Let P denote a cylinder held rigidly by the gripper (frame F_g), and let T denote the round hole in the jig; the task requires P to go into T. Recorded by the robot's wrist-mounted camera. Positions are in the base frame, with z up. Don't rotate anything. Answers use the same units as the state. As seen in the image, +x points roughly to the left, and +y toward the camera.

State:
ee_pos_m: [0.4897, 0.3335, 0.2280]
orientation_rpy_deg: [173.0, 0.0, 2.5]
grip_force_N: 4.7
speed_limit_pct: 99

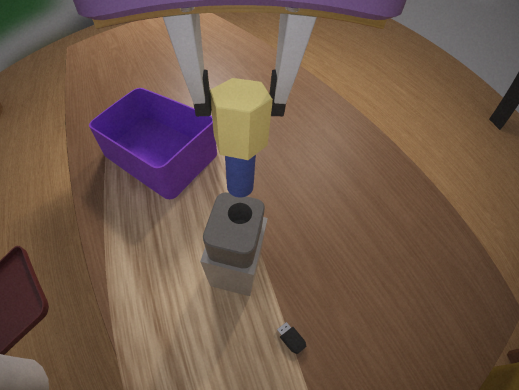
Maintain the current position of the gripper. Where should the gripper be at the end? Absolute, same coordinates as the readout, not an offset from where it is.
[0.4897, 0.3335, 0.2280]
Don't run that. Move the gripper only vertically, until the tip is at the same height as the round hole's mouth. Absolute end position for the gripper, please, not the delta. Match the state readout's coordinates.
[0.4897, 0.3335, 0.1927]
